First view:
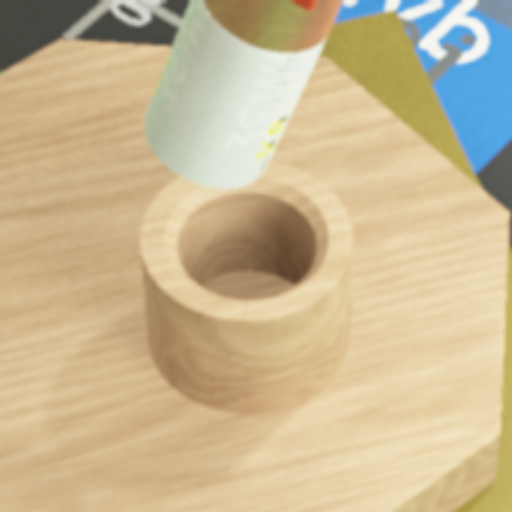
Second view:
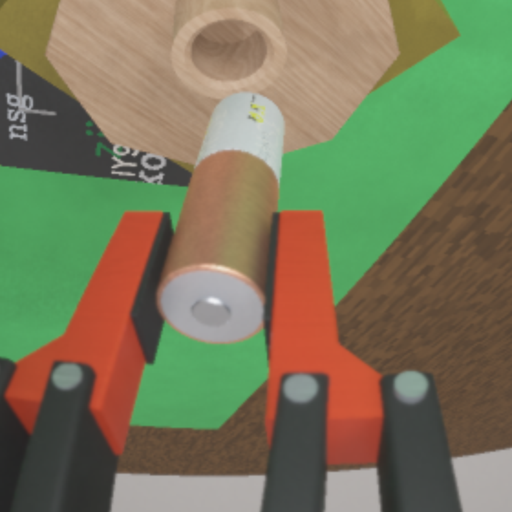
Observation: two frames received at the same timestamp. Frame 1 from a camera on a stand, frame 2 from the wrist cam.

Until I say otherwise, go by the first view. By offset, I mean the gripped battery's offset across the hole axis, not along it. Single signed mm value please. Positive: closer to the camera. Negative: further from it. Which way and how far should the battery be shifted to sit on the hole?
-1.7
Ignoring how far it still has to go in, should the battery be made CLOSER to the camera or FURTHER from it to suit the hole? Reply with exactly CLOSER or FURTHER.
FURTHER
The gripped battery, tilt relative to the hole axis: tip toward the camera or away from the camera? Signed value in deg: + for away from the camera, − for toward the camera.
-1
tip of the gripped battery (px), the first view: [206, 140]
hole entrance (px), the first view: [246, 237]
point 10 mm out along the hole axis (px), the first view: [245, 197]
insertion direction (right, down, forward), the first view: [-0.05, 0.53, 0.85]
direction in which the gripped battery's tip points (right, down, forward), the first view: [-0.36, 0.53, 0.77]
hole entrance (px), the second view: [229, 56]
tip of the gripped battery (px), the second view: [247, 125]
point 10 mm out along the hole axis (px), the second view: [230, 77]
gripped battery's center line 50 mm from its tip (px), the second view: [224, 239]
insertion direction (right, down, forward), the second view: [-0.14, -0.73, 0.67]
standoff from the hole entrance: 25.7 mm
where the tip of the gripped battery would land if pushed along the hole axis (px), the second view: [242, 67]
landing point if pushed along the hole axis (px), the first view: [210, 246]
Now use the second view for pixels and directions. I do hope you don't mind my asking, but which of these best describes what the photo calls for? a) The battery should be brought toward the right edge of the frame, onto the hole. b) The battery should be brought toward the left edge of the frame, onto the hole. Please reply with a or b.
b
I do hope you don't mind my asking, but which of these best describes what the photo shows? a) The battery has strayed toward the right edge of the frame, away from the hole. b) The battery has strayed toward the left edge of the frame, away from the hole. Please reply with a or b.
a
